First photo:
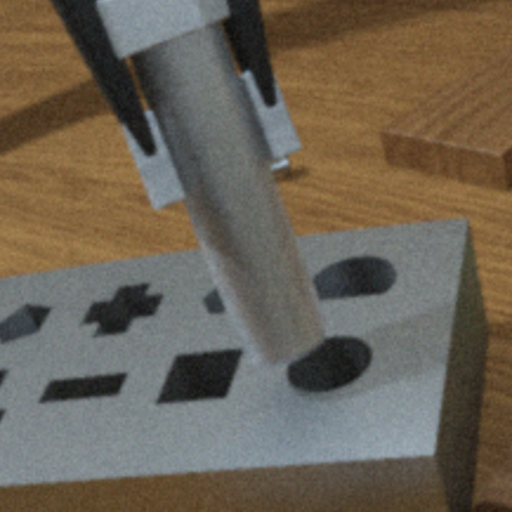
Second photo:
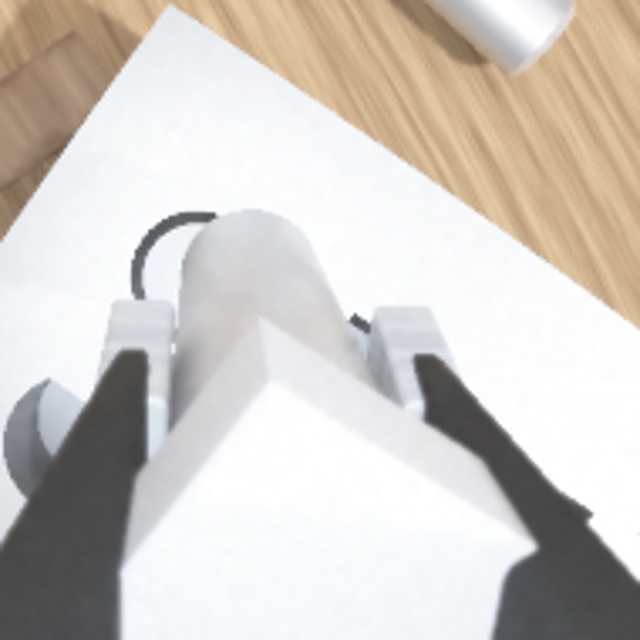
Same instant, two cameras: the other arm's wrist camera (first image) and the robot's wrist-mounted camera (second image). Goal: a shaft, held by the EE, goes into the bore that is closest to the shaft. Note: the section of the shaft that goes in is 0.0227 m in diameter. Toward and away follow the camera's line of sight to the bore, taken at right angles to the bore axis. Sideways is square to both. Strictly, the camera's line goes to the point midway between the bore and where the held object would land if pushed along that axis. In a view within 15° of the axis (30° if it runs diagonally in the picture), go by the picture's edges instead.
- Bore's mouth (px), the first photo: (329, 363)
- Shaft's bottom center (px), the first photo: (290, 350)
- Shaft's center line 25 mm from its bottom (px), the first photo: (255, 260)
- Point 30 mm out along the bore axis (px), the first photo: (300, 268)
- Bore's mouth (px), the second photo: (196, 276)
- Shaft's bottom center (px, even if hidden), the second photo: (249, 273)
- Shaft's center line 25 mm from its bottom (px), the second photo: (258, 321)
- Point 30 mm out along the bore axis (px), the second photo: (195, 274)
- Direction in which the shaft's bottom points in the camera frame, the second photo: [0.01, -0.19, 0.98]
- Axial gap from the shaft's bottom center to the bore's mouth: 9.5 mm
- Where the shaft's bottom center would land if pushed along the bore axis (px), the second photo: (246, 274)
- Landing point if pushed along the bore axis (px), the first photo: (300, 378)

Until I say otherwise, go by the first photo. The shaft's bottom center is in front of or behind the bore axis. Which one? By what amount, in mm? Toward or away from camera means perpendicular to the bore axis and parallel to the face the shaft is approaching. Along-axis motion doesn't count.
In front, 2.3 mm

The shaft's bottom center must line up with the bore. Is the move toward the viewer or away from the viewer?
Away

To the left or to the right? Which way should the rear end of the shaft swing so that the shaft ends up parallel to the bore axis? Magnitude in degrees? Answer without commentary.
Right, 4°

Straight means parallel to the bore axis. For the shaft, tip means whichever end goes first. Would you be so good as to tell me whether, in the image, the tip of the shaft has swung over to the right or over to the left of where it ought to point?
It has swung 4° over to the right.

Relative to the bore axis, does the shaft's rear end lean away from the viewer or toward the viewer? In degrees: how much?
Away, 16°

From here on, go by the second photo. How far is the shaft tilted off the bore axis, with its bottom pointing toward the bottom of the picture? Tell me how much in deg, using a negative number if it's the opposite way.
-16
